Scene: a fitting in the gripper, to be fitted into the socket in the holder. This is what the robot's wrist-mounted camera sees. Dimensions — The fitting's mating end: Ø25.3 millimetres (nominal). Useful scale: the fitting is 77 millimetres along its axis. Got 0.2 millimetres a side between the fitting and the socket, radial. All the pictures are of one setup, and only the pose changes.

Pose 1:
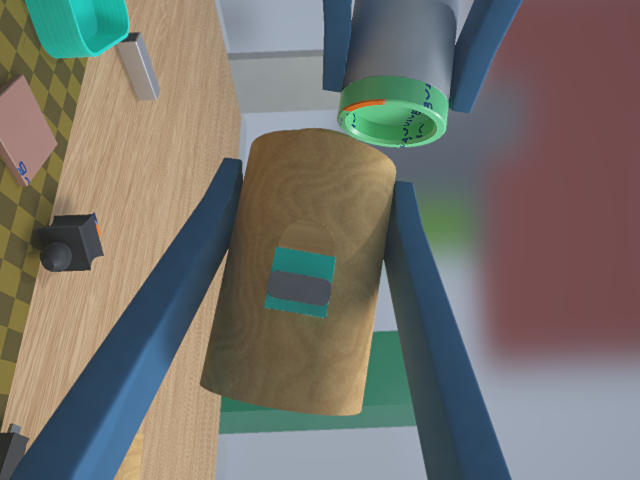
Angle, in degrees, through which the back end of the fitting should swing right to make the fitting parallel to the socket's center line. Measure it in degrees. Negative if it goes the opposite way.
1

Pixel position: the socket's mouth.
(390, 126)

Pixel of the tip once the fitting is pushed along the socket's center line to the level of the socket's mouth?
(328, 128)

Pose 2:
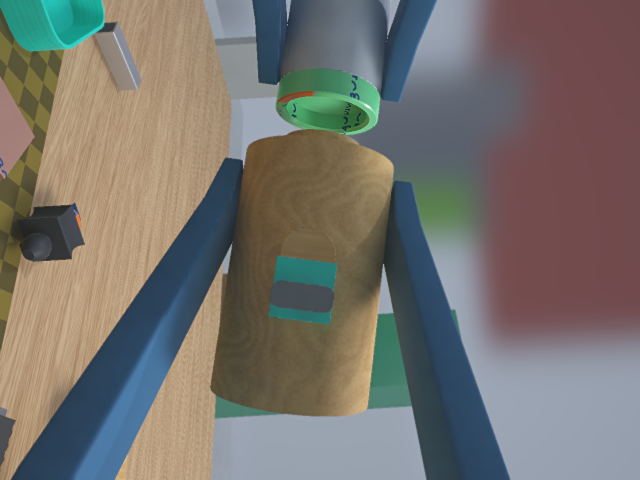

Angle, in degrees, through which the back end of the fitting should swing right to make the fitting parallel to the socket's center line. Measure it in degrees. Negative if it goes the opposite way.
0

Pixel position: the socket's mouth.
(326, 116)

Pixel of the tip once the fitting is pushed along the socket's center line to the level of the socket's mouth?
(326, 116)

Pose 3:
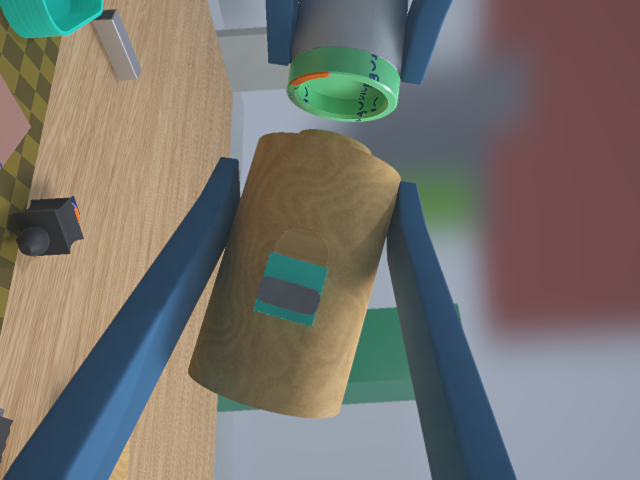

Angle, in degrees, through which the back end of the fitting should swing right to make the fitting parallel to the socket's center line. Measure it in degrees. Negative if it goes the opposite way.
8

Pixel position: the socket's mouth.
(341, 100)

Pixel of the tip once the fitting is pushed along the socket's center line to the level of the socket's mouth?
(338, 114)

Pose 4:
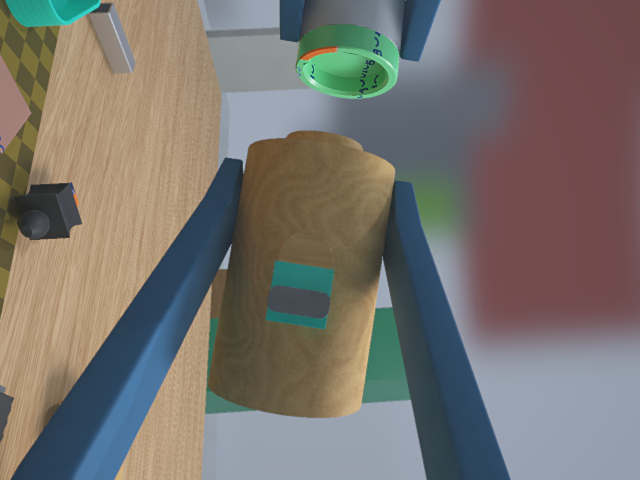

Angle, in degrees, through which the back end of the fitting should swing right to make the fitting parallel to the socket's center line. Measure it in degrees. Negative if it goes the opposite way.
2

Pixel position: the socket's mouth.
(345, 75)

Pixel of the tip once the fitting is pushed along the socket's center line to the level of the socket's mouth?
(333, 74)

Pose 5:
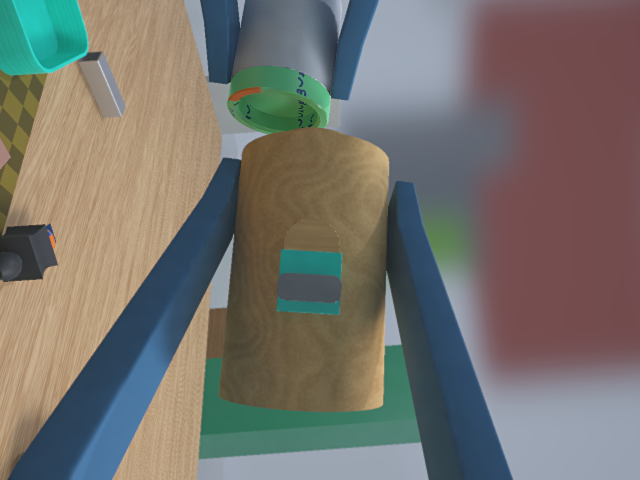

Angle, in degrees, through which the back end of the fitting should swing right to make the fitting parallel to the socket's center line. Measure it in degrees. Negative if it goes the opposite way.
-4

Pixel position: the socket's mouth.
(277, 115)

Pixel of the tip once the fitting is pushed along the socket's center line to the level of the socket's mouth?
(319, 120)

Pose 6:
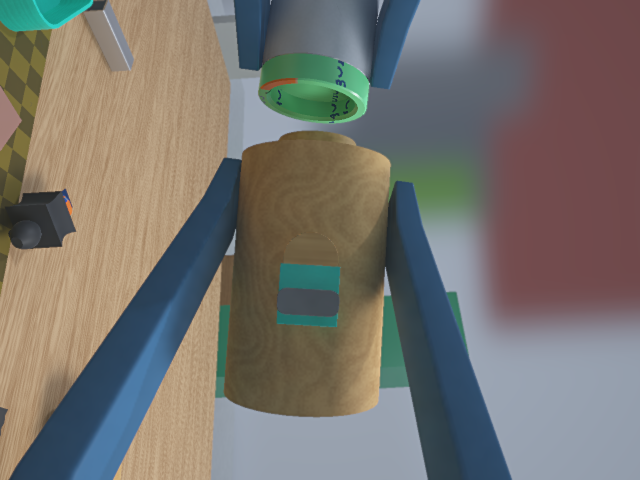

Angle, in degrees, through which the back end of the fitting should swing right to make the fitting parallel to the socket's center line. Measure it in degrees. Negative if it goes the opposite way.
-4

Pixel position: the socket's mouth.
(312, 104)

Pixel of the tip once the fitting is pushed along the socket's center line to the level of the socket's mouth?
(321, 113)

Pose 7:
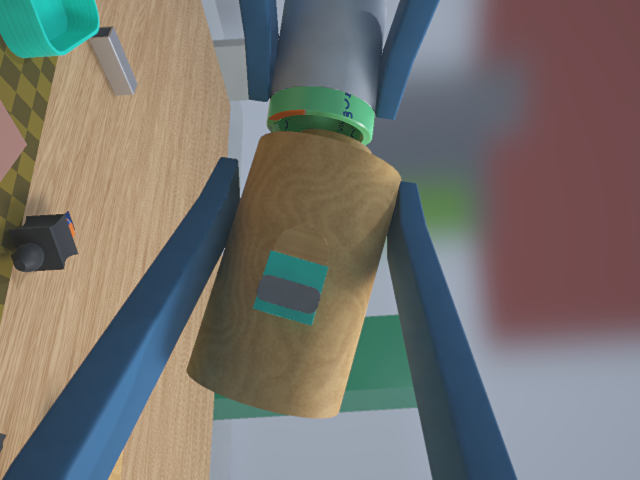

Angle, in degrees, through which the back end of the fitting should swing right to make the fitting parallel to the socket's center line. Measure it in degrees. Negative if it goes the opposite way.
9

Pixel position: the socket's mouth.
(318, 133)

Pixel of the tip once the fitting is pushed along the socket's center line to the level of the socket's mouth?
(335, 140)

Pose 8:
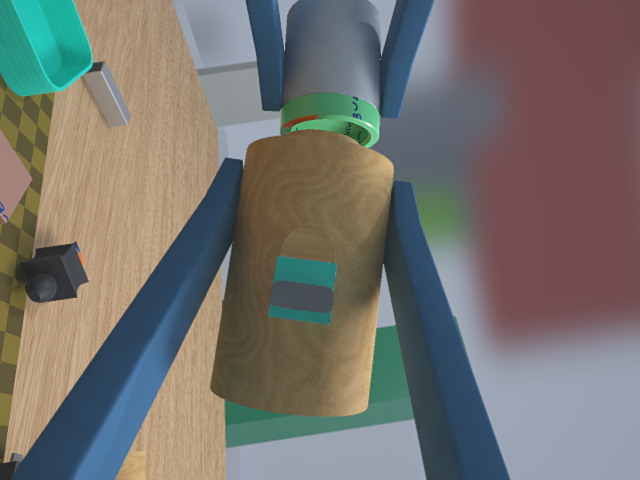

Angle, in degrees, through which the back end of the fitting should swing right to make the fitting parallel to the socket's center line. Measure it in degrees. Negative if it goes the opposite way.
5

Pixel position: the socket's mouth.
(329, 137)

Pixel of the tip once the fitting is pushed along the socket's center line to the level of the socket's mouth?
(323, 129)
